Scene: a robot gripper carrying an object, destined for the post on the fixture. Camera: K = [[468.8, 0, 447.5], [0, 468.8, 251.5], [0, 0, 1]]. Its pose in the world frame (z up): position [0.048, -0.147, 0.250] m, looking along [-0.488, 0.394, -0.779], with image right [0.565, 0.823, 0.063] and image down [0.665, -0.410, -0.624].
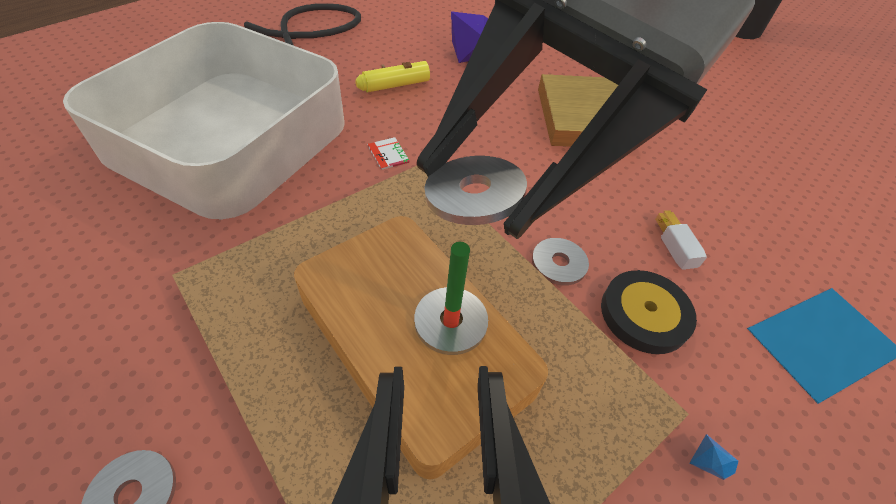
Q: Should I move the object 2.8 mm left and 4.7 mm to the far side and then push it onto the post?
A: No. That move goes the wrong way. Tilt the object's top 9° right and 6° to the near side, pivoting on its lower end. Shift the object 2.8 mm left and 4.7 mm to the near side. Then push it straight on.
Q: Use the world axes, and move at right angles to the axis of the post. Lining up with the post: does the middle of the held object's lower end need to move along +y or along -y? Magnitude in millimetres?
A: 5.2 mm -y
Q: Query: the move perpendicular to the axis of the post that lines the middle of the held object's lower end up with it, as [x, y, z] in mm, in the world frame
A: [1.6, -5.2, 0.0]
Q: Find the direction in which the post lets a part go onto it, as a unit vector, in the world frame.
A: [0.00, 0.00, -1.00]
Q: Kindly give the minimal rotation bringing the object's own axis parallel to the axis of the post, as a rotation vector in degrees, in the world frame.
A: [-3, 11, 0]
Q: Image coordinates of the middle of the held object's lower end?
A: [475, 192]
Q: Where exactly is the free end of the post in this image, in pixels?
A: [460, 249]
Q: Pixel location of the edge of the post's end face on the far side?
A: [461, 241]
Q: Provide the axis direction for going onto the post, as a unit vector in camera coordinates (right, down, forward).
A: [-0.06, 0.62, 0.78]
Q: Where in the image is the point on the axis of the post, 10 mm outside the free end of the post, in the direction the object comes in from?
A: [462, 233]
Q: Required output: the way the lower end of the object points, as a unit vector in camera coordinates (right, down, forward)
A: [0.09, 0.71, 0.69]
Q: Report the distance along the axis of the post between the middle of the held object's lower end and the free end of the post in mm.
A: 28.9 mm
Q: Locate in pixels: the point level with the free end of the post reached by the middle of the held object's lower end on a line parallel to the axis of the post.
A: [468, 241]
